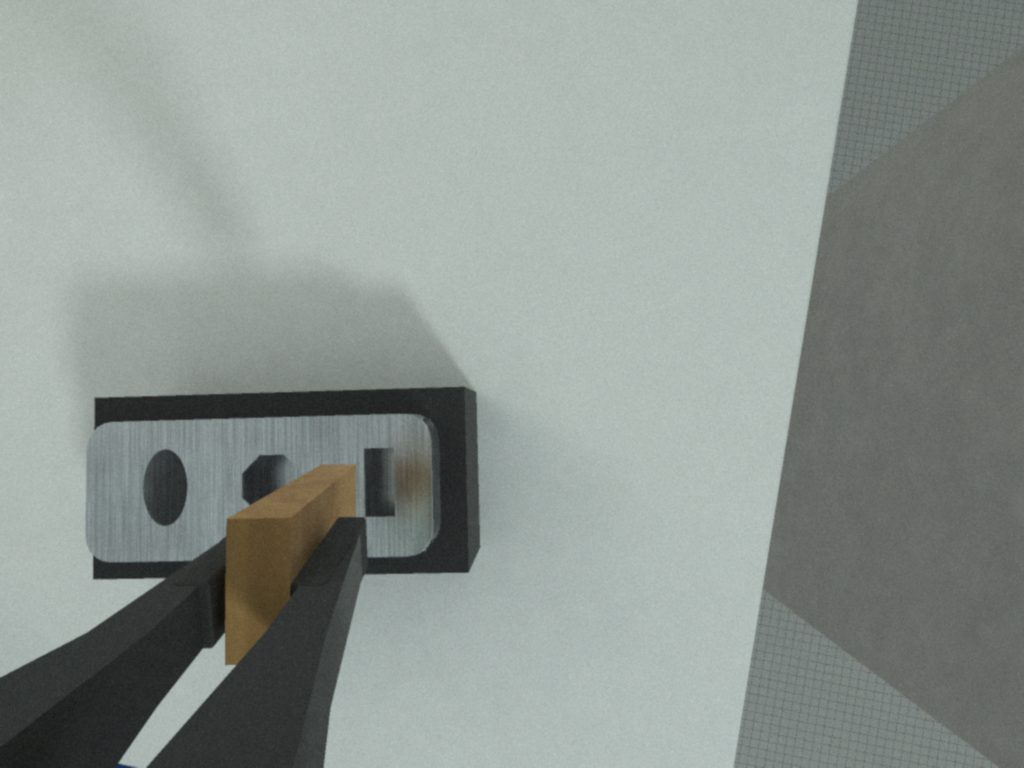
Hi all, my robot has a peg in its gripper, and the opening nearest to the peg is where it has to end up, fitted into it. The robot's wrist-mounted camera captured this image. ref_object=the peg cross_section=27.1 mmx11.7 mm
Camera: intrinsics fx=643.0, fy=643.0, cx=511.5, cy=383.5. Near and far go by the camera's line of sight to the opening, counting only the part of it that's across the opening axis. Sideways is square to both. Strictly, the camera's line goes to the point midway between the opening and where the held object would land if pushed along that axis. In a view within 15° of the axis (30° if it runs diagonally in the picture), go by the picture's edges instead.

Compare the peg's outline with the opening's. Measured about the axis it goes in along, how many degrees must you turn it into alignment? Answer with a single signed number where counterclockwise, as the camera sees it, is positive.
+2 degrees
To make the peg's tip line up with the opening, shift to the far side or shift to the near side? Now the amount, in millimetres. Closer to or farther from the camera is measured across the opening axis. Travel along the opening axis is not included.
4.4 mm to the near side
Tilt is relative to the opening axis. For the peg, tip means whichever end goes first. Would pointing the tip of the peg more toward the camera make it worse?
No
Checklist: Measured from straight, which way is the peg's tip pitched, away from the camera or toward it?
The tip is pitched 8° away from the camera.
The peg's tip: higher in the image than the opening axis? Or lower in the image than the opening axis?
Lower
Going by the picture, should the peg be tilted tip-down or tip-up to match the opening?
tip-down
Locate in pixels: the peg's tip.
(338, 504)
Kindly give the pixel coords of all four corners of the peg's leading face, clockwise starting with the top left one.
(320, 464), (356, 464), (355, 544), (320, 545)
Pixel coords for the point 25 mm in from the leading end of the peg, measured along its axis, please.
(325, 518)
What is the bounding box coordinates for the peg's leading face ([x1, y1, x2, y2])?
[320, 464, 356, 545]
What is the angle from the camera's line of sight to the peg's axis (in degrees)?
12
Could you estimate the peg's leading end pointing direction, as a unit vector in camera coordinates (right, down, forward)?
[-0.12, 0.02, 0.99]
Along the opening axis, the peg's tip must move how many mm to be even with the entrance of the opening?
Hard to tell when looking along the axis: about 20 to 48 mm. A look from the side would settle it.
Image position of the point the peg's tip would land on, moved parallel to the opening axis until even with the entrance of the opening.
(370, 490)
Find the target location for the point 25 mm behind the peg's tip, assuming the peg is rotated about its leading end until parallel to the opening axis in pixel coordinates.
(312, 515)
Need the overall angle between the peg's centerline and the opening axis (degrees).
9
